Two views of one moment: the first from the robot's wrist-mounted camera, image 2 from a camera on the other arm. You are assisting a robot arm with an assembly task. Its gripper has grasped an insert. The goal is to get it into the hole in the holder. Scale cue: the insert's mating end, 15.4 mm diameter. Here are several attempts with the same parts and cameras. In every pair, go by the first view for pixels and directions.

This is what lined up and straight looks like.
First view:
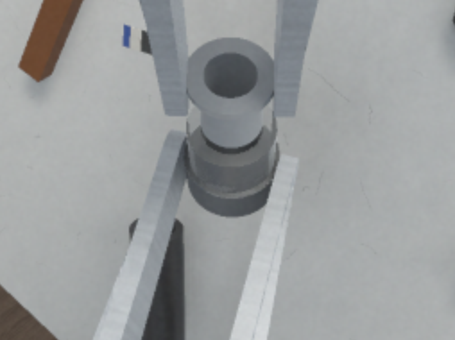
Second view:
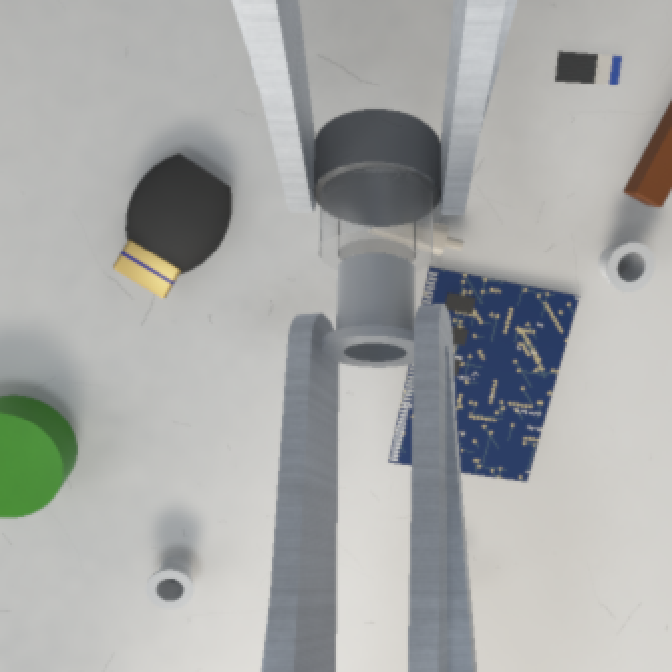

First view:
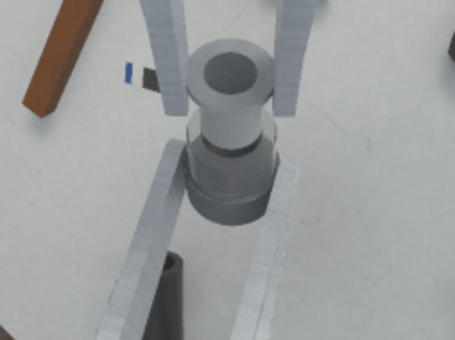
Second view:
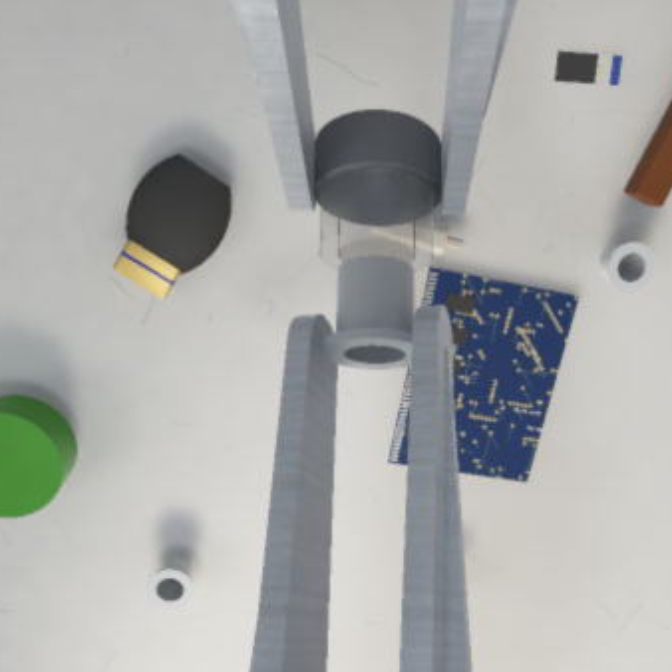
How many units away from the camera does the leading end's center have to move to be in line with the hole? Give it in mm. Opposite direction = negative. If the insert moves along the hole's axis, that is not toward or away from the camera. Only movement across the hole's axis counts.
0
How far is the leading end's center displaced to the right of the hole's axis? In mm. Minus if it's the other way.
0
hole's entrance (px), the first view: (231, 132)
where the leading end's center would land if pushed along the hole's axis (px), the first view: (231, 132)

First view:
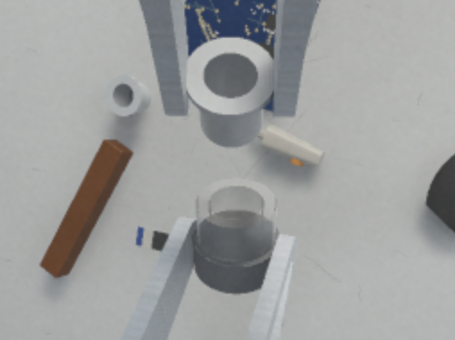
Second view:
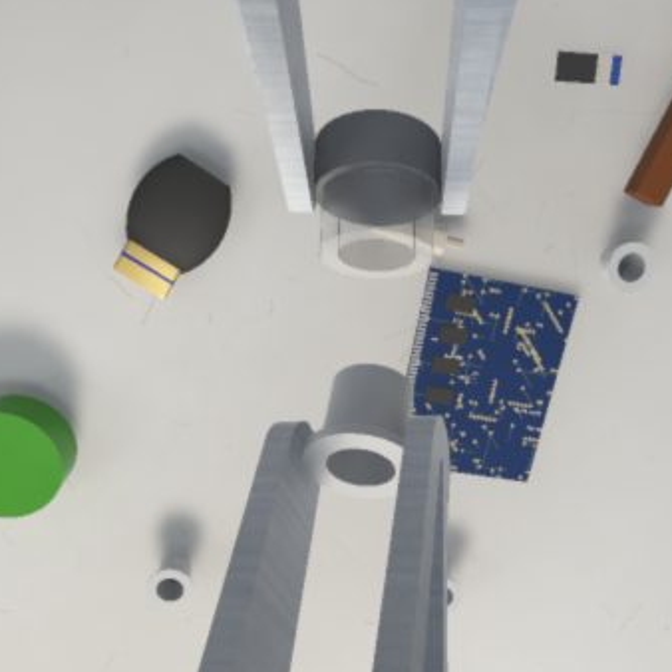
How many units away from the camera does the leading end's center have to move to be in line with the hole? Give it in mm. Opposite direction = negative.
5
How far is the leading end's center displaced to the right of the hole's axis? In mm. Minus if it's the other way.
-1
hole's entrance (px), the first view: (236, 202)
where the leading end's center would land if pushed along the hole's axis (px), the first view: (231, 213)
